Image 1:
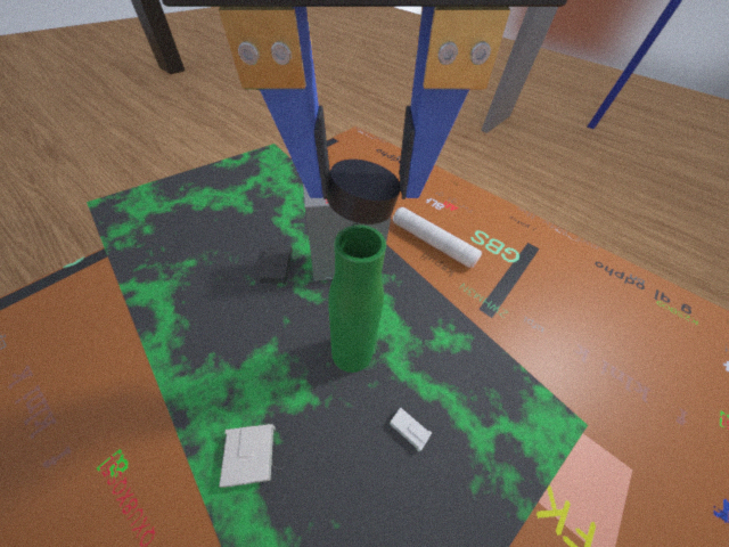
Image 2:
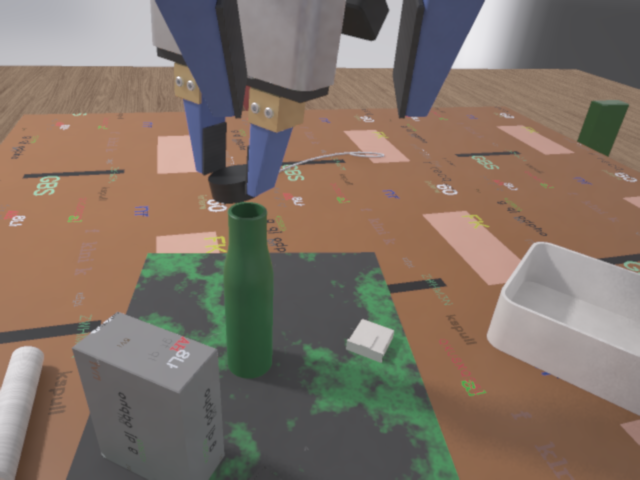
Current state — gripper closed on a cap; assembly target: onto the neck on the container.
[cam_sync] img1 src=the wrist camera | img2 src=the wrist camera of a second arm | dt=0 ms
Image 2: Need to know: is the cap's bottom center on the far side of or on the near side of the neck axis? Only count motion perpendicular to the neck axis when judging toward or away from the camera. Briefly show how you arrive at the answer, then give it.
Image 2: bottom at [238, 192], neck at [247, 210]
Image 1: bottom at [360, 202], neck at [360, 242]
Let g be the gap along the axis, d the offset away from image 2's camera, and s the offset to the right in image 2
s ≈ -5.1 mm
In image 2 it looks 9.8 mm out along the axis: 0.88 g + 0.47 d = 9.8
In image 1 it looks 16.6 mm out along the axis: 0.69 g - 0.52 d - 0.5 s = 16.6
Solving: g = 15.0 mm, d = -7.2 mm
Answer: near side
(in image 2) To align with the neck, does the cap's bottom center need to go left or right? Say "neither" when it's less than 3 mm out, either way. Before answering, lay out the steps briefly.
Bottom at [238, 192], neck at [247, 210]
Gap along the axis ≈ 15.0 mm
Pushed straight on, it lands at [238, 216]
Its miss has a component of 8.9 px left
Scale that way ≈ 1.74 px/mm
Offset = 8.9 / 1.74 = 5.1 mm
Answer: right
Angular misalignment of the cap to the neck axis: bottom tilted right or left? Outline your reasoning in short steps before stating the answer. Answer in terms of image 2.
Bottom at [238, 192]
10 mm back along its center line: [234, 176]
If it were straight, that would be at [237, 176]
The difference has a component of 3.2 px left
At about 1.85 px/mm, that's 3.2 / 1.85 = 1.7 mm
Its rear end leans asin(1.7 / 10) = 10° that way, so its bottom points right
Answer: right
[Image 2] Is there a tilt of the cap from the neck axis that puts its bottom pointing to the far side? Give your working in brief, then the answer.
Bottom at [238, 192]
10 mm back along its center line: [234, 176]
If it were straight, that would be at [237, 176]
The difference has a component of 0.5 px to the far side
At about 0.75 px/mm, that's 0.5 / 0.75 = 0.7 mm
Its rear end leans asin(0.7 / 10) = 4° that way, so its bottom points to the near side
Answer: no
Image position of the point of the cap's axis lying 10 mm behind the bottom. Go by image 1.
[365, 181]
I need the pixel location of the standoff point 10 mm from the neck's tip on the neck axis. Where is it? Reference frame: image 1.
[361, 225]
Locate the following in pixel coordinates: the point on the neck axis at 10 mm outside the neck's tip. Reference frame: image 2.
[247, 195]
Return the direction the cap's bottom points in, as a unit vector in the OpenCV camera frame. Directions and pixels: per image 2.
[0.12, 0.87, 0.49]
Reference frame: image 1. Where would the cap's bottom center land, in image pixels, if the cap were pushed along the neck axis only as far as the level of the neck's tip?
[358, 228]
